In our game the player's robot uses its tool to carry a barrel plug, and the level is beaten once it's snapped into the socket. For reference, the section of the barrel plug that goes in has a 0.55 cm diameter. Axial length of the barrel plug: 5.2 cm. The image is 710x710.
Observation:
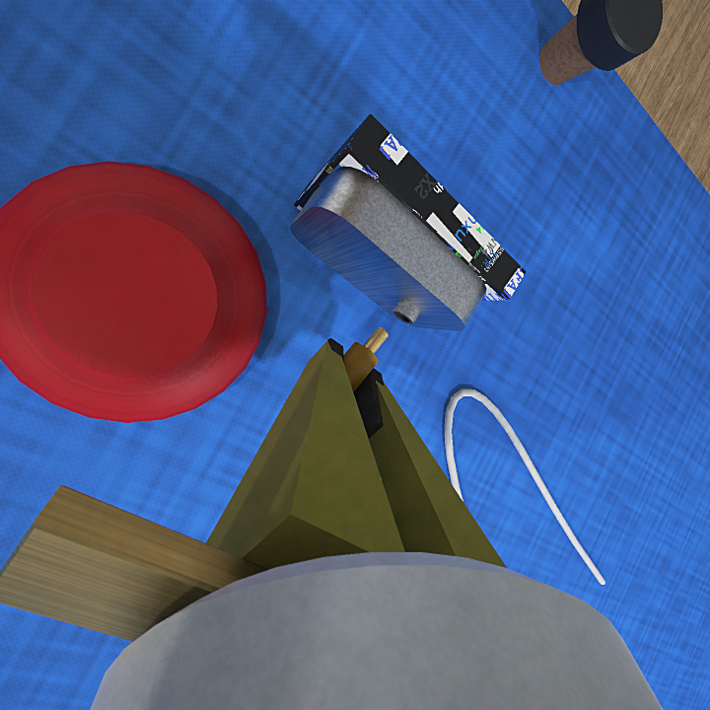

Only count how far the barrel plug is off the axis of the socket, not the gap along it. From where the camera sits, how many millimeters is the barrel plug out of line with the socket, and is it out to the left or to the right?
3 mm, to the left
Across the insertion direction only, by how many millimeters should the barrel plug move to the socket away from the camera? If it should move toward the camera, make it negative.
-7 mm
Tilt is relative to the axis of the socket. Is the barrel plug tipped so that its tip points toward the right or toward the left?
Its tip points toward the right.
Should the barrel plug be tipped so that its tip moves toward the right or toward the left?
Its tip should move toward the left.
